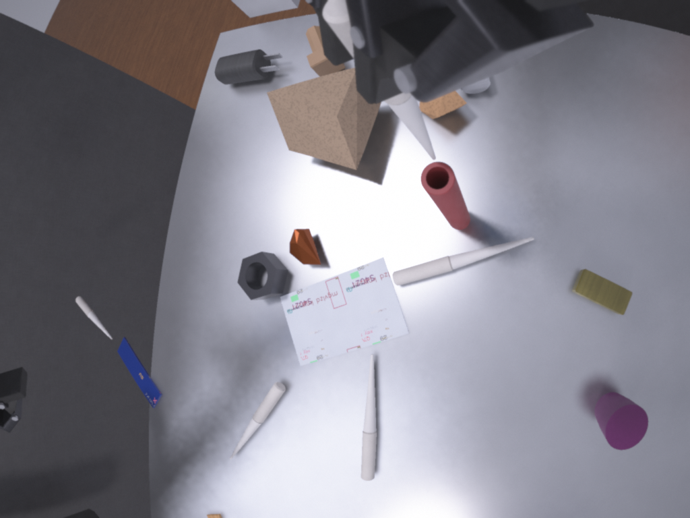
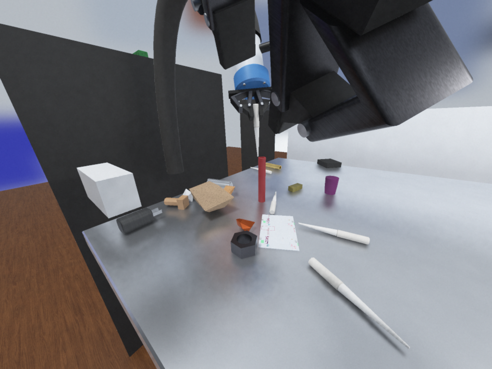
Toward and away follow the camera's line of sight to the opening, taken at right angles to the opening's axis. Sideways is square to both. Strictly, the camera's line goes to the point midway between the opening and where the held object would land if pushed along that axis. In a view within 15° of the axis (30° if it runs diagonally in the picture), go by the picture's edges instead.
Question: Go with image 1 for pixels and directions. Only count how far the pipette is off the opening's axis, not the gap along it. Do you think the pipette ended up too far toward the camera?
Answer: No

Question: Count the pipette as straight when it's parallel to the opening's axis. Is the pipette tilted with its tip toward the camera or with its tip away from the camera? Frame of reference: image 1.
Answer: It's tilted 2° with its tip toward the camera.

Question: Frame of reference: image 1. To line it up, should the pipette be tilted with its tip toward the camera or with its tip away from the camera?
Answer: Tilt it 2° with its tip away from the camera.
